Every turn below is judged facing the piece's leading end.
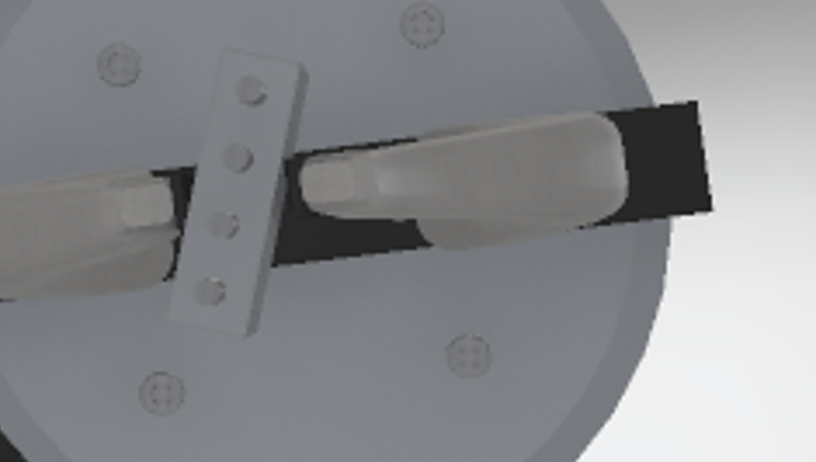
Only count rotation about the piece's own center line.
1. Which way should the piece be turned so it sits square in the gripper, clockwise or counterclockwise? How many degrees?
counterclockwise, 19°
